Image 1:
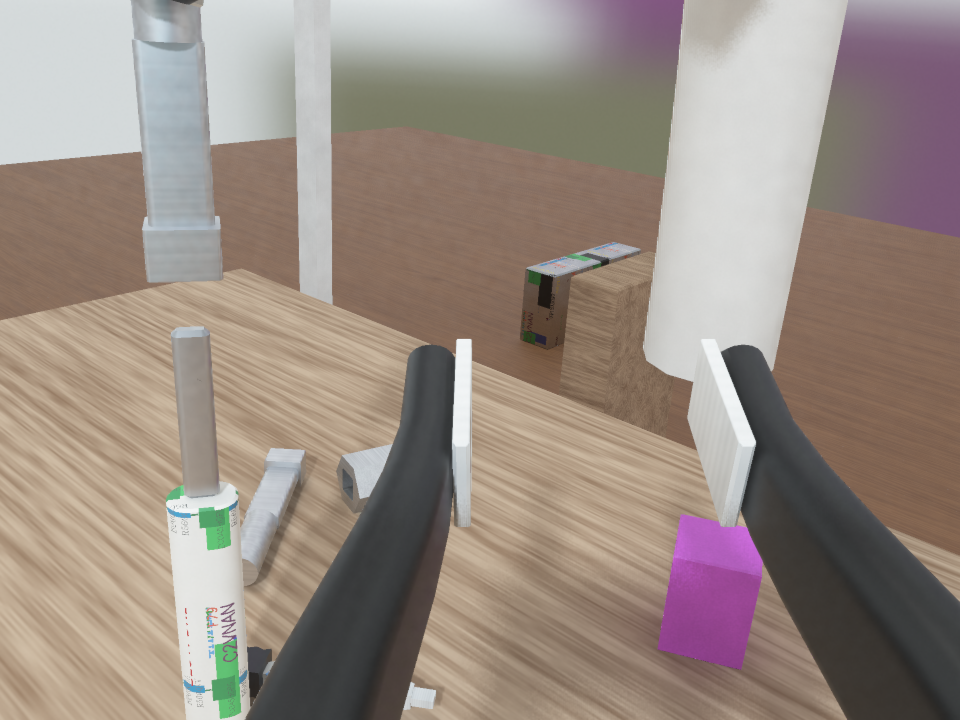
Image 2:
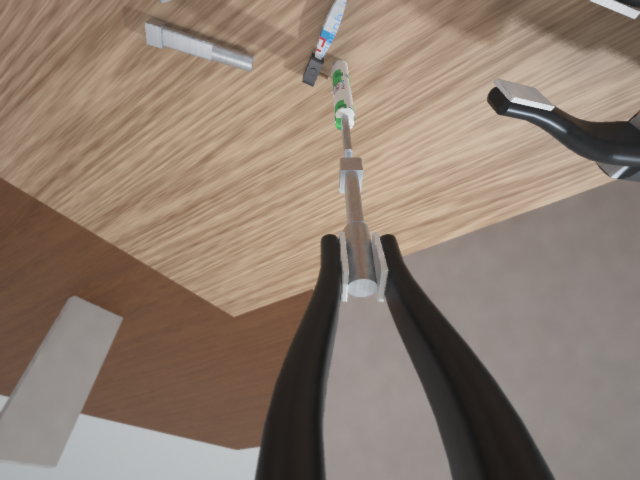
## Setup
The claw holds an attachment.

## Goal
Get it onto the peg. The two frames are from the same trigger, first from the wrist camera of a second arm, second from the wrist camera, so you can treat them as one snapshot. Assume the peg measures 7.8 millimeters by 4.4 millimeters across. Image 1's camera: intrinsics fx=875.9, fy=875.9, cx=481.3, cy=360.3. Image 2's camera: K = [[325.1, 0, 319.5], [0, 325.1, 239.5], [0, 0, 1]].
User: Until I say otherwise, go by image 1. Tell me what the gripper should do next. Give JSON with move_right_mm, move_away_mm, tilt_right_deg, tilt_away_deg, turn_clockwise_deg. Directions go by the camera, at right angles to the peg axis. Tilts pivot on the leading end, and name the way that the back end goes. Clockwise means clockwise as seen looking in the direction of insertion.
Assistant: {"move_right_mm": 0.0, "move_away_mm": 0.0, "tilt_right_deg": 0, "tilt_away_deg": 0, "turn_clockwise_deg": 0}
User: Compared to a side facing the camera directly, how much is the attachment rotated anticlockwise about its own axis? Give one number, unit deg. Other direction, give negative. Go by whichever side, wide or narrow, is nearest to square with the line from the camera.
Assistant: -2
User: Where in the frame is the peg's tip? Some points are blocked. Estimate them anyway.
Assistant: [190, 328]
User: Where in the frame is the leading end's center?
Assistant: [186, 273]
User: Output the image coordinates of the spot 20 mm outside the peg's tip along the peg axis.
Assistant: [183, 236]
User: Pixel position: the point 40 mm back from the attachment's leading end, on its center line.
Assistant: [170, 69]
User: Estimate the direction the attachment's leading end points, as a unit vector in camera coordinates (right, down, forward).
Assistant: [-0.06, 0.92, 0.39]
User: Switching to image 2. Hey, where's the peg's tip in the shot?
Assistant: [348, 156]
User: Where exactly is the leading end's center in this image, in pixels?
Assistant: [349, 169]
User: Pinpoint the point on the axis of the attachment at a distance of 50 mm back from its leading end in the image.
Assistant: [357, 239]
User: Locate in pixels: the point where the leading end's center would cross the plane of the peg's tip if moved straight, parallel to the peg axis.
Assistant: [348, 156]
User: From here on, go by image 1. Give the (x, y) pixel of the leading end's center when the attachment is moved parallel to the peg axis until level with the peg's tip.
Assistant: [190, 328]
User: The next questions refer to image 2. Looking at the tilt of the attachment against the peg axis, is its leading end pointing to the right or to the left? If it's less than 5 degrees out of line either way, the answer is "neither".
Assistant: neither
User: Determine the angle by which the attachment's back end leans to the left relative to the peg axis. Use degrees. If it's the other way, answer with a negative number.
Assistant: 0
